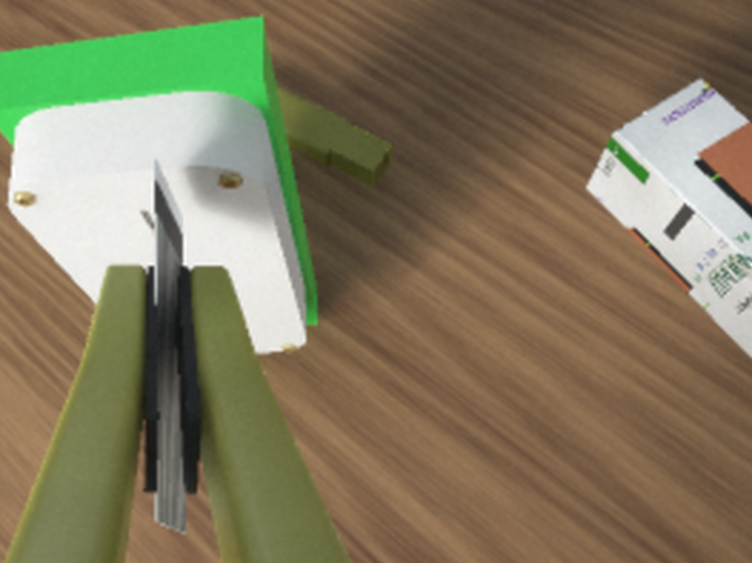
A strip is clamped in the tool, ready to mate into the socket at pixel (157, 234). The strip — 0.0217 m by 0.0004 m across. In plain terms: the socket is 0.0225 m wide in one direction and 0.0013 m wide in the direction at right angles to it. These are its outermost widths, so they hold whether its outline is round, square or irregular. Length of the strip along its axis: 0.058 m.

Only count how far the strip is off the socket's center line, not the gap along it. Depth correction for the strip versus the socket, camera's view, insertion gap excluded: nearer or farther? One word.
farther
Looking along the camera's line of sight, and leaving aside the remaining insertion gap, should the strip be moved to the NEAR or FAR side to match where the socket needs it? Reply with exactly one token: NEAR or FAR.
FAR
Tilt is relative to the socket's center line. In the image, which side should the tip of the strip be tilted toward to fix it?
Right
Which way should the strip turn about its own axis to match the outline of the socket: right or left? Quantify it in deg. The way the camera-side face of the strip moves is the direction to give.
1° left
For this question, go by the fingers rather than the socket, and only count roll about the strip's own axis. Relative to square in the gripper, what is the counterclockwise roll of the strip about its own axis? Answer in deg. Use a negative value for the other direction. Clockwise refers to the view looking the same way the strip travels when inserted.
+14
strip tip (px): (169, 189)
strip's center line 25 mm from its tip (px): (170, 322)
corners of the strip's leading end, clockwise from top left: (155, 160), (157, 160), (182, 214), (179, 214)
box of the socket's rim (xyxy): [140, 210, 172, 255]
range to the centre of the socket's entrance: 17.2 cm
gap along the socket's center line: 2.9 mm
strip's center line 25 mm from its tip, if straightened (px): (164, 323)
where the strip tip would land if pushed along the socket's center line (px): (169, 175)
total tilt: 2°
